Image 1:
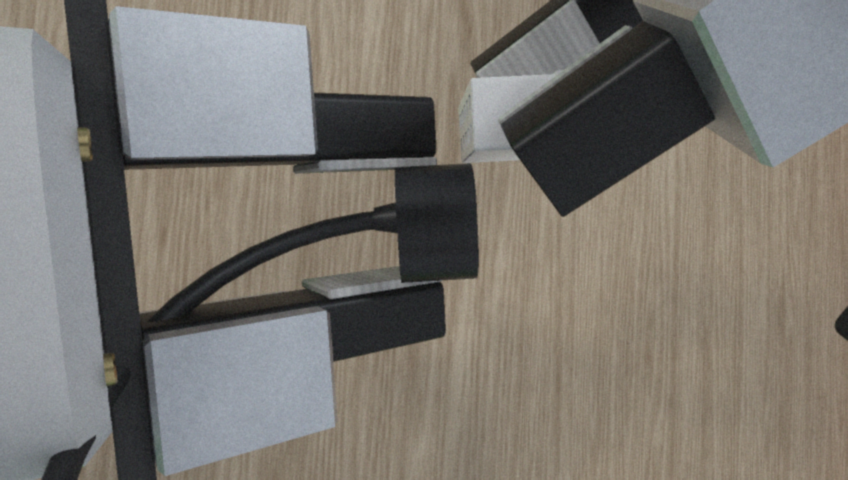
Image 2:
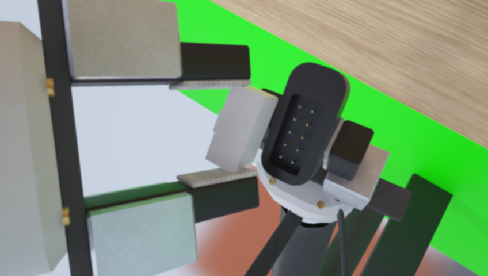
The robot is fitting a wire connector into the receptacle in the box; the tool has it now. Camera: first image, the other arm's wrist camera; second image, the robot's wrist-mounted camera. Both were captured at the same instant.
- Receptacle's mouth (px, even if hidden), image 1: (467, 214)
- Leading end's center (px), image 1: (465, 126)
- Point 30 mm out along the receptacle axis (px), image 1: (592, 207)
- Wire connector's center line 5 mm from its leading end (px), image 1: (487, 124)
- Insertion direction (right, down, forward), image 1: [-1.00, 0.06, -0.02]
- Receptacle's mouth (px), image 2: (295, 135)
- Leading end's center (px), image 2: (251, 125)
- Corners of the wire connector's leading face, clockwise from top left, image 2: (250, 85), (279, 97), (252, 164), (226, 150)
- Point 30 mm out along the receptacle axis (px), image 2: (271, 144)
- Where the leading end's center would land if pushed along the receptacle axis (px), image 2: (251, 125)
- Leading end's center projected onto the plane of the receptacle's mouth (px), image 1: (464, 126)
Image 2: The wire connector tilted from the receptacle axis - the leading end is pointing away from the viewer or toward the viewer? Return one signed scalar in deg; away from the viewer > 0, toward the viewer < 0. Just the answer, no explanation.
0.0
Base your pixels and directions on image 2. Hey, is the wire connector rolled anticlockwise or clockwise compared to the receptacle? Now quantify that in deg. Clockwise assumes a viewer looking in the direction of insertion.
Clockwise, 2.4°
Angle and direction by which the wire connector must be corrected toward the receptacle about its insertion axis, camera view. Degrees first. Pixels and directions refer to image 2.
2.4° counterclockwise
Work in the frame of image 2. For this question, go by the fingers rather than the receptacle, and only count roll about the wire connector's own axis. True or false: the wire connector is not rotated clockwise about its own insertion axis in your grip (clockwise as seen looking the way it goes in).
False
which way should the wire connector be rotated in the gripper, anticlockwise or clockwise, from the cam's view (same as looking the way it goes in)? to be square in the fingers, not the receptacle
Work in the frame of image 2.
anticlockwise
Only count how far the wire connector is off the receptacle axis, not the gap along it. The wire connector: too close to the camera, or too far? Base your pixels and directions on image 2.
Too far
